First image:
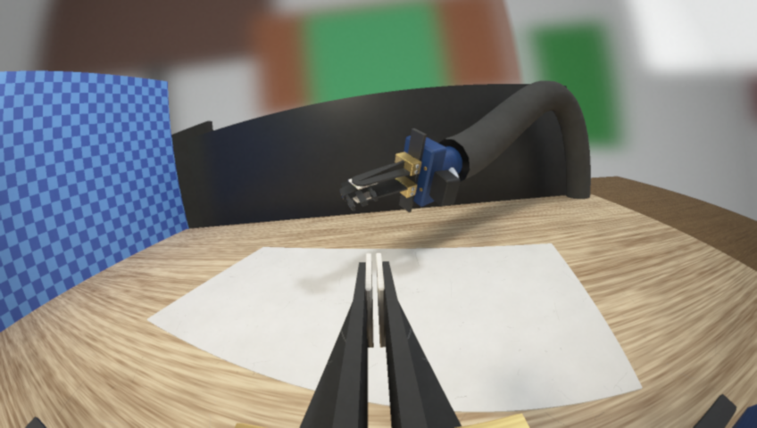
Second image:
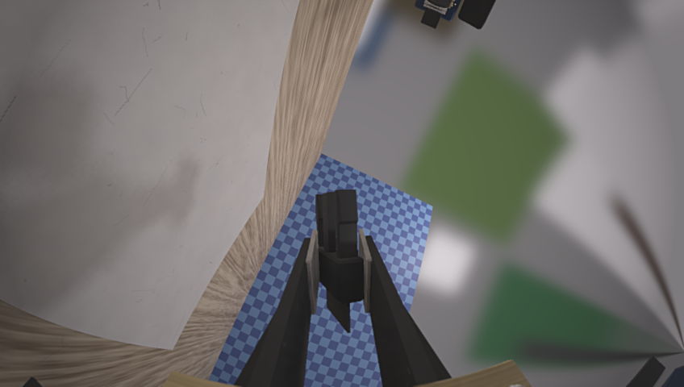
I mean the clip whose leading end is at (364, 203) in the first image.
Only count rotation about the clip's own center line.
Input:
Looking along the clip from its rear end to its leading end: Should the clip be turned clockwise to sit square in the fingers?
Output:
No
